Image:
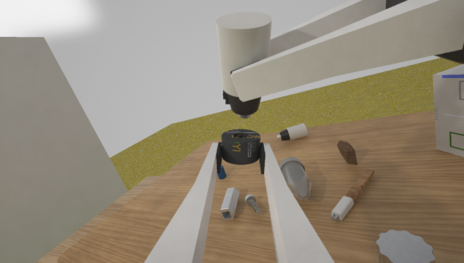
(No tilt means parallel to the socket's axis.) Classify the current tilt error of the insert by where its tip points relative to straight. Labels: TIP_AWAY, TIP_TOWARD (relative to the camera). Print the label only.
TIP_AWAY
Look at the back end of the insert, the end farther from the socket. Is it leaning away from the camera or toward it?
Toward it
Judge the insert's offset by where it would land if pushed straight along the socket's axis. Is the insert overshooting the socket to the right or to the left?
right
